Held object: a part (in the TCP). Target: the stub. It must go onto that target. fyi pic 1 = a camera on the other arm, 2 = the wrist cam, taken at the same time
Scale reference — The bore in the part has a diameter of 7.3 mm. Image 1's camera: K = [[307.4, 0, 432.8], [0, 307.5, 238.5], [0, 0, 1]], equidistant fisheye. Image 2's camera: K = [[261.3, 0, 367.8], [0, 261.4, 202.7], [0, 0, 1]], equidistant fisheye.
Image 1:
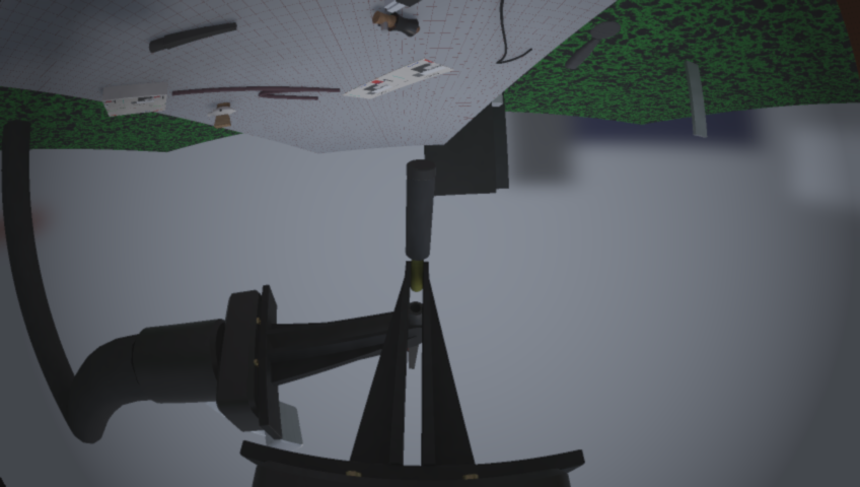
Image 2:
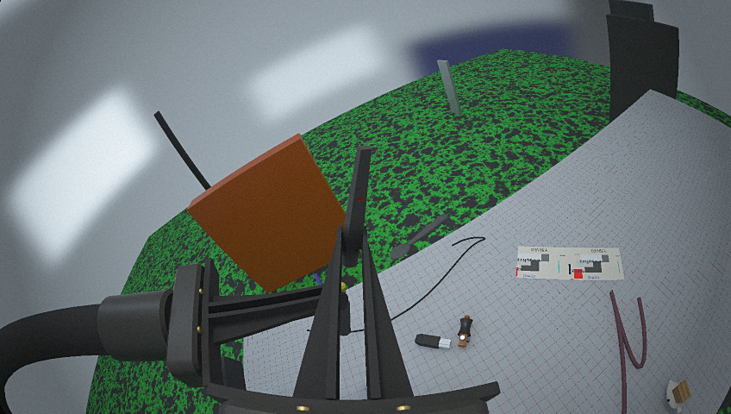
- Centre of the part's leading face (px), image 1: x=415, y=307
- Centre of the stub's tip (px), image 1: x=416, y=289
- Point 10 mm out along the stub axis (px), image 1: x=415, y=301
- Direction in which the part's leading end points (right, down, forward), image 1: [0.09, -0.77, -0.64]
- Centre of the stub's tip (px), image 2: x=341, y=284
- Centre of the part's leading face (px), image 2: x=349, y=261
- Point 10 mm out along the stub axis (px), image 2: x=340, y=275
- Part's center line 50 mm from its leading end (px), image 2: x=357, y=202
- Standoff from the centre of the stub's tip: 22.7 mm
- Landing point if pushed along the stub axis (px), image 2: x=349, y=282
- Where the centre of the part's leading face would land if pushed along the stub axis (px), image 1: x=416, y=282
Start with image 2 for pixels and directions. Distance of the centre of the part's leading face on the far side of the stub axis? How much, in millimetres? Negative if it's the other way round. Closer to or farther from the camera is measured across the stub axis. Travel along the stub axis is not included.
+2.0
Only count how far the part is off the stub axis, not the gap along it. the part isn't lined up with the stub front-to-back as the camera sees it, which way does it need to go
forward, toward the camera
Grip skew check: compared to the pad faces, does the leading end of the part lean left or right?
Left
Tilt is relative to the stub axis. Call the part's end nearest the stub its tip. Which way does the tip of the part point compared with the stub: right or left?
Left
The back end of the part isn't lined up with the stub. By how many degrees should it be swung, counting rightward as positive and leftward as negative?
-5°
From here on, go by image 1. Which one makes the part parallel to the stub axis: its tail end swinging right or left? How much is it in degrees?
Right, 1°
